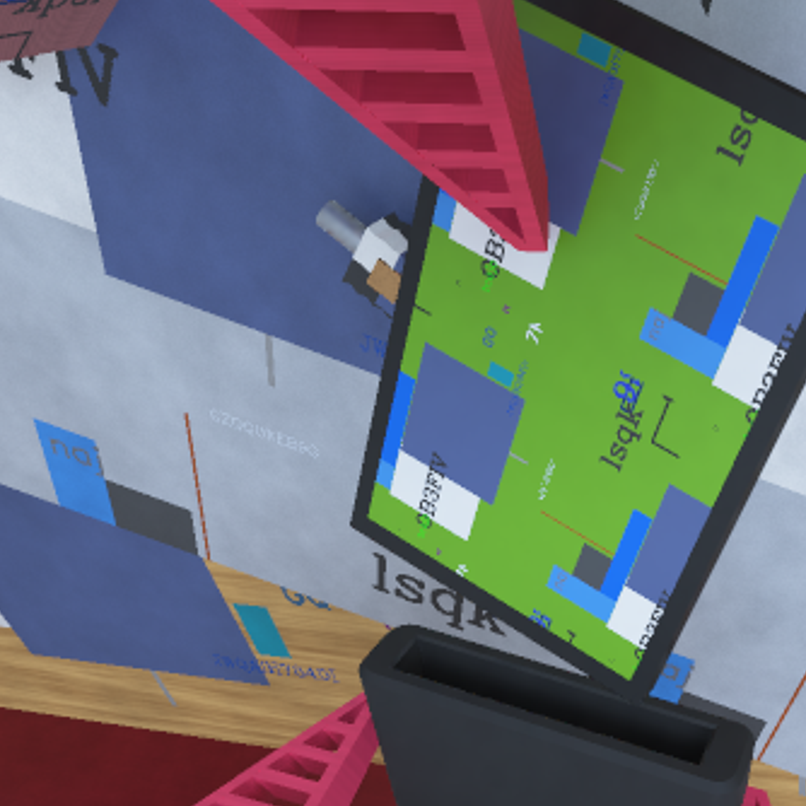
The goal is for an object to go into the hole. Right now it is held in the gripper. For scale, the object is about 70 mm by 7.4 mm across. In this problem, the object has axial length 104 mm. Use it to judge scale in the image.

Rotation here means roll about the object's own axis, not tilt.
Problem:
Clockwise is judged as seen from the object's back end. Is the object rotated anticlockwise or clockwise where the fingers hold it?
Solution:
clockwise

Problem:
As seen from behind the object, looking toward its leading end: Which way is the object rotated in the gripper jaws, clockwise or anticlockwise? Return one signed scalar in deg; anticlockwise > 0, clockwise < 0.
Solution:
-22
